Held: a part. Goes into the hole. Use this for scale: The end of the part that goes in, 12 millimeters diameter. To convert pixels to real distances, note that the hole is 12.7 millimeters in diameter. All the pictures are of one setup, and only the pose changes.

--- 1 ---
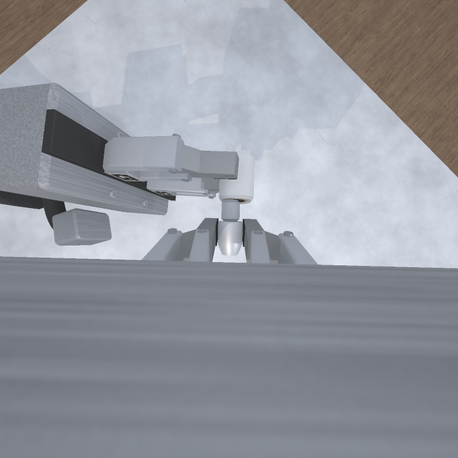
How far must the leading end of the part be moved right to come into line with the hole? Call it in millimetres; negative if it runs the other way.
3
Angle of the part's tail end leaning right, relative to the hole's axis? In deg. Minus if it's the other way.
0
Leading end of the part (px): (230, 200)
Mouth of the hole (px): (235, 200)
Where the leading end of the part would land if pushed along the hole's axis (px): (230, 199)

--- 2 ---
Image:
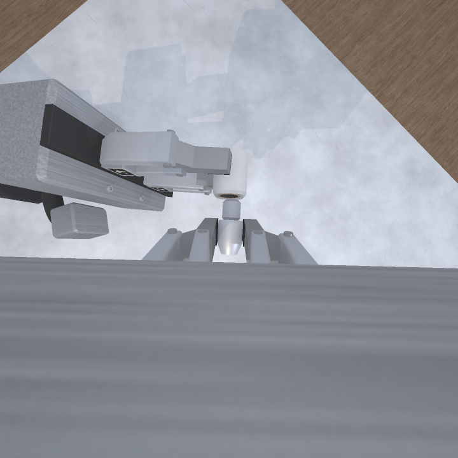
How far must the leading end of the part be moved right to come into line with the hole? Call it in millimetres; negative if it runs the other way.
-2
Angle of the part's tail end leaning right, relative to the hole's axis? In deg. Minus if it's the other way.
-1
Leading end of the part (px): (232, 199)
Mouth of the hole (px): (229, 196)
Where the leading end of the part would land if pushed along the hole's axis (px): (232, 194)

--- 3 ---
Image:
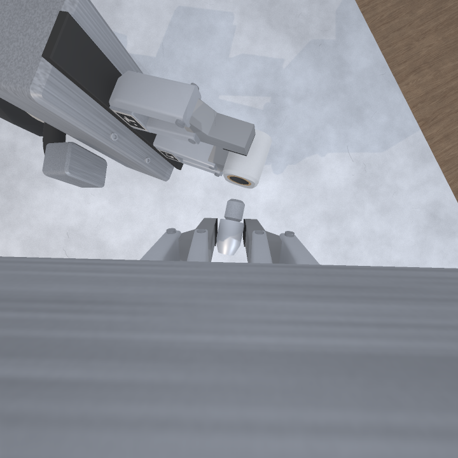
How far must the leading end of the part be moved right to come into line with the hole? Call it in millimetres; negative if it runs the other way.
-2
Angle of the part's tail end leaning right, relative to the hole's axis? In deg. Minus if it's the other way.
6
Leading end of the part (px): (236, 200)
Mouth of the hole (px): (239, 180)
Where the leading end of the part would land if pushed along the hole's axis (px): (242, 184)

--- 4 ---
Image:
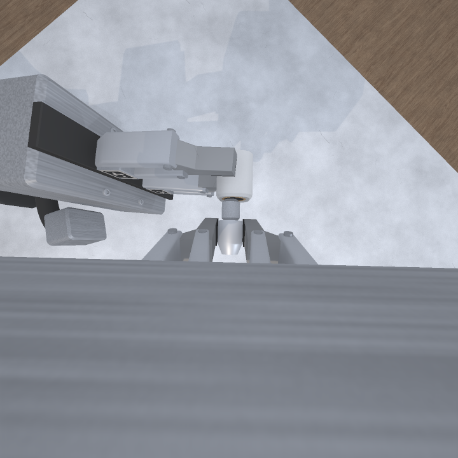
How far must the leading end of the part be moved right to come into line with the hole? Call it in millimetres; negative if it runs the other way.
2
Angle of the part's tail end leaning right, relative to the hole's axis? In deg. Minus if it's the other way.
0
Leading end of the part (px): (231, 199)
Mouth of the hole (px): (233, 199)
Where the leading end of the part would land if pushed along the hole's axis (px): (231, 199)

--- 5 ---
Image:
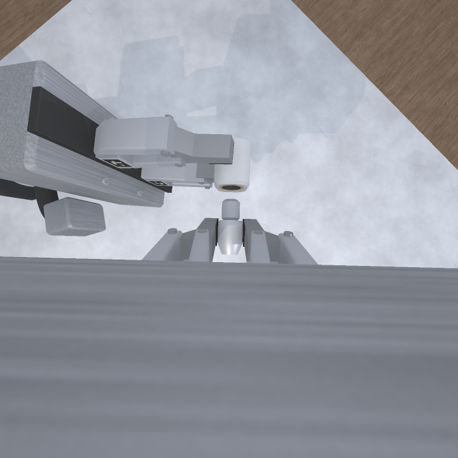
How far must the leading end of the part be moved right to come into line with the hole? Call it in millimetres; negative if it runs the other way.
0
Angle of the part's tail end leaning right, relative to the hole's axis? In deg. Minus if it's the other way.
0
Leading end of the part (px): (231, 199)
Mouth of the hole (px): (231, 187)
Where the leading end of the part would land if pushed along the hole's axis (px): (231, 187)

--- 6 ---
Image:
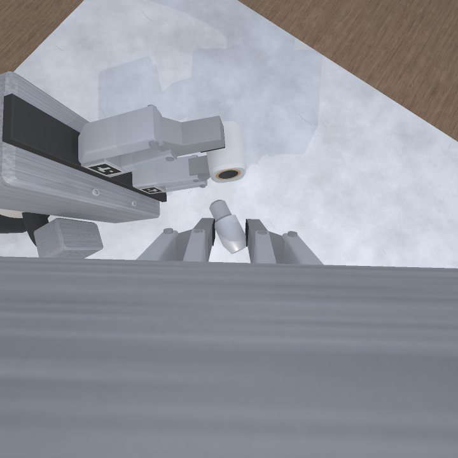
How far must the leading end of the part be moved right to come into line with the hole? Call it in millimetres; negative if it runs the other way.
11
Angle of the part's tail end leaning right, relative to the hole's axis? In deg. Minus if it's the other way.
17
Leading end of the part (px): (216, 202)
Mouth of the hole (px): (228, 174)
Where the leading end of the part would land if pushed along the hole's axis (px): (213, 183)

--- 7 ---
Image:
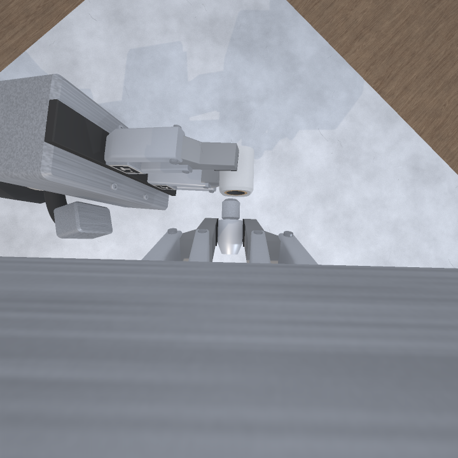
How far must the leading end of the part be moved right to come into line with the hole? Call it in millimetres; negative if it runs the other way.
3
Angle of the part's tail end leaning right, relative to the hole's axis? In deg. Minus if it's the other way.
0
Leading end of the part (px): (231, 199)
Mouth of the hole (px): (235, 192)
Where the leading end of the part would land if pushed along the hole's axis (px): (231, 191)

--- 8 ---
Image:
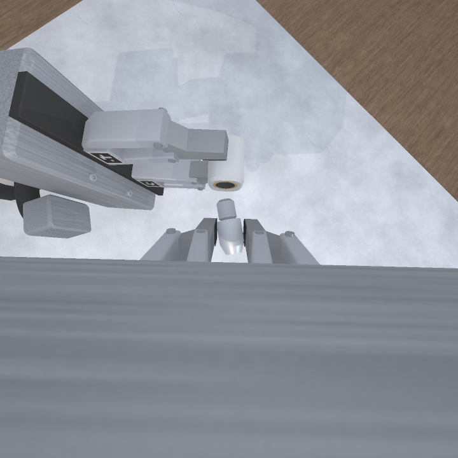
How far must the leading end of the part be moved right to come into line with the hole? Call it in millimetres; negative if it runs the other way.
0
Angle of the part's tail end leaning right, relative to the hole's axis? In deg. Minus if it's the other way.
11
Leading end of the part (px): (224, 200)
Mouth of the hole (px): (225, 185)
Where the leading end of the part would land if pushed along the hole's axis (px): (225, 187)
